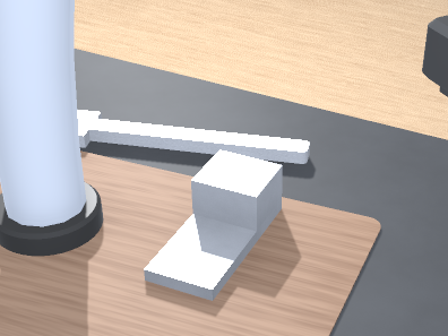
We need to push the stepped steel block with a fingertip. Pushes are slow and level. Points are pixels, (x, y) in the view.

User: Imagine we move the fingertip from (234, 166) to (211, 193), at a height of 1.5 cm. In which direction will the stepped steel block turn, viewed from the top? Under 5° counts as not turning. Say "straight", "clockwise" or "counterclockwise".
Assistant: counterclockwise
